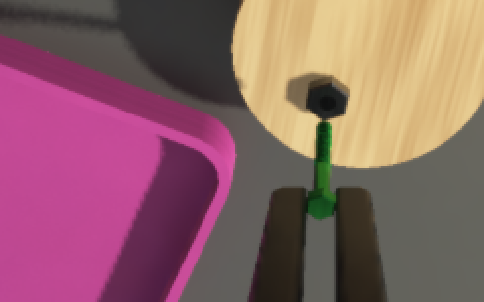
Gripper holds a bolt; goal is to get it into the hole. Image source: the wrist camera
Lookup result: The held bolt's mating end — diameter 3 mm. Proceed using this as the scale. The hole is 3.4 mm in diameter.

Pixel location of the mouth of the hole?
(327, 103)
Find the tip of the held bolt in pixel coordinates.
(324, 127)
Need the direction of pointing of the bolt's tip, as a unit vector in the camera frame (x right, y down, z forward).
[0.01, -0.38, 0.92]
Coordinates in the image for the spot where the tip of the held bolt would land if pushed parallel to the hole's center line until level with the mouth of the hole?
(324, 104)
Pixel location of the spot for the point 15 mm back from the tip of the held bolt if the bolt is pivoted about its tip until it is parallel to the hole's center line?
(323, 171)
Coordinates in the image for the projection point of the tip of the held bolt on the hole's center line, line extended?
(327, 125)
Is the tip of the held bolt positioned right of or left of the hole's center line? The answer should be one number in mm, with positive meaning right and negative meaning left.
-0.5
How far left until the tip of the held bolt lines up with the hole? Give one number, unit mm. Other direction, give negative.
-0.5
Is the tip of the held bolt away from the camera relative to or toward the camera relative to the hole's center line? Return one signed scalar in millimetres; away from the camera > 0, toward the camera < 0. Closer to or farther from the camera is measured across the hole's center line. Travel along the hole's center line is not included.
+0.4
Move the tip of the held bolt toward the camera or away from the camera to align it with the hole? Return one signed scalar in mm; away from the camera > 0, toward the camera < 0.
-0.4
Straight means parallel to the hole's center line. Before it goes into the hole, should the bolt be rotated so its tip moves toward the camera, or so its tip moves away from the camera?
It should be rotated so its tip moves away from the camera.
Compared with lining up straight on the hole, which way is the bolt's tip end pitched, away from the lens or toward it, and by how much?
Toward the lens, 2°
